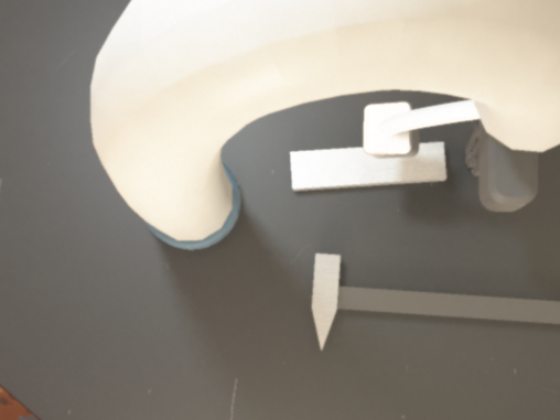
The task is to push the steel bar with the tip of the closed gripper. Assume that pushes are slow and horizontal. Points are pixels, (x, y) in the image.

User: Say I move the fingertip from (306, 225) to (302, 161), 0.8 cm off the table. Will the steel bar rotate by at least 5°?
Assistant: Yes
